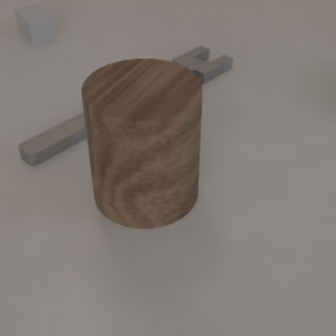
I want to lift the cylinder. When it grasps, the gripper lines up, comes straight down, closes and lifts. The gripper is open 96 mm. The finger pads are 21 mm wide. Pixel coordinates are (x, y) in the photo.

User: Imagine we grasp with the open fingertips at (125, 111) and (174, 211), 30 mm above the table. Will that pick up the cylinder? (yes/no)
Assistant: yes
